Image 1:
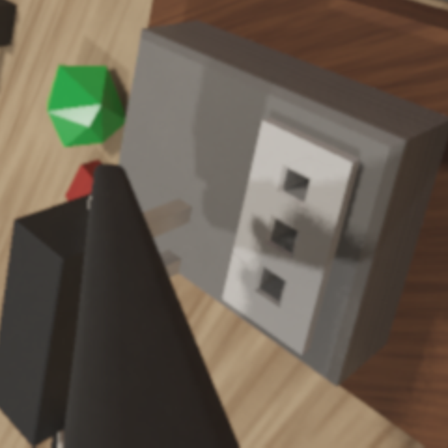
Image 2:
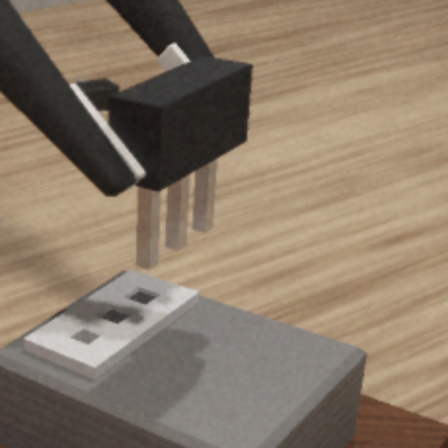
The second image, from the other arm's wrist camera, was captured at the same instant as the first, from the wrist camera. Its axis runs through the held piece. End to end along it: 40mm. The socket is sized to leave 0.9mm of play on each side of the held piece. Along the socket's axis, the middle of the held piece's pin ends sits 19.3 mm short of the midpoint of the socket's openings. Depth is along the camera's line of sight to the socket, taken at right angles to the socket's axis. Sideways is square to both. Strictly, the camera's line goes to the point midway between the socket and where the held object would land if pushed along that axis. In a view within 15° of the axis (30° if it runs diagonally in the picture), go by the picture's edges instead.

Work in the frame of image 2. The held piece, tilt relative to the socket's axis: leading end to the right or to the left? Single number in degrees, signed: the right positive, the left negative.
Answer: 0
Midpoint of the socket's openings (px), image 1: (281, 236)
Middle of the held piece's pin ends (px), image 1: (173, 261)
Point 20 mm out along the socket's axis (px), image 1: (225, 266)
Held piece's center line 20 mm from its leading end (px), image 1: (104, 294)
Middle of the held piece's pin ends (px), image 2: (175, 246)
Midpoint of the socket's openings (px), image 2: (114, 314)
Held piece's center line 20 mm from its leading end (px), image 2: (179, 165)
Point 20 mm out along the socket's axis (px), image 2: (115, 240)
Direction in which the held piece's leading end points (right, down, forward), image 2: [0.04, 0.89, 0.46]
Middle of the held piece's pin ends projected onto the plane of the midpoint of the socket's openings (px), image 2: (172, 318)
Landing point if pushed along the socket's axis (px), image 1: (229, 234)
